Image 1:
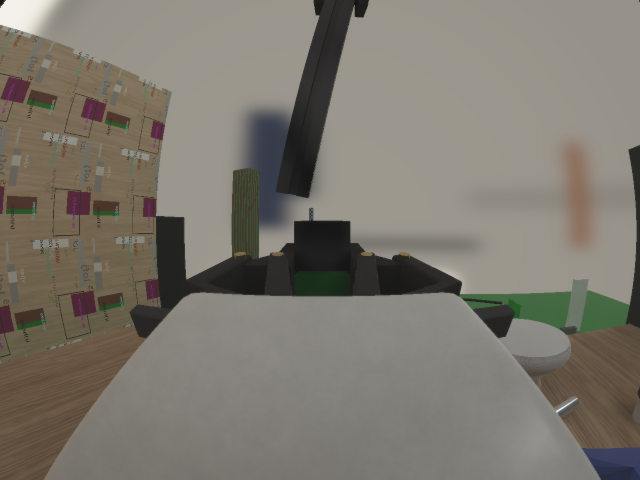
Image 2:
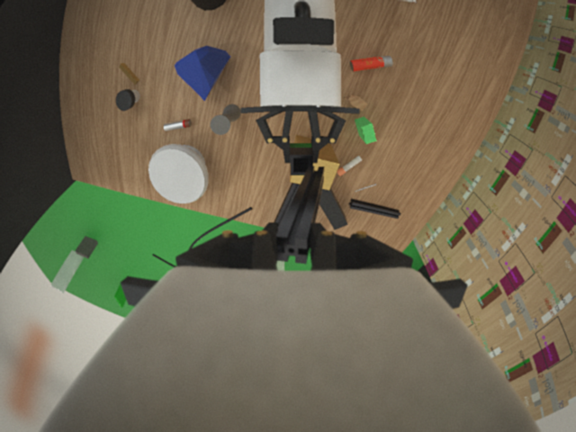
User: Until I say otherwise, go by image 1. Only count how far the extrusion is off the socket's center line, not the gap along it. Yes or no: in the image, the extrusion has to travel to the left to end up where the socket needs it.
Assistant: No
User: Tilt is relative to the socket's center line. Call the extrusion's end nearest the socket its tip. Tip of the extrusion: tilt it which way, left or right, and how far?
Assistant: 11° to the right
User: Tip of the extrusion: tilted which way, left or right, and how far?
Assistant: 11° to the left
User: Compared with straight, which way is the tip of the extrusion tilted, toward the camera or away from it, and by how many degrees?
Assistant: Away from the camera, 11°
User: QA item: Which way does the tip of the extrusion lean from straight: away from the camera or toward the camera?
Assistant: The tip leans 11° away from the camera.
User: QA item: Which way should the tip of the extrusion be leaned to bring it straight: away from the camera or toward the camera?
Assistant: The tip should be leaned 11° toward the camera.
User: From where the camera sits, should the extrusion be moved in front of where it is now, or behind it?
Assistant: in front
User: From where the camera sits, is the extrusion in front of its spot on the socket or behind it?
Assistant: behind
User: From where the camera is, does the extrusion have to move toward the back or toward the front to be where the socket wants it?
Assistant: front
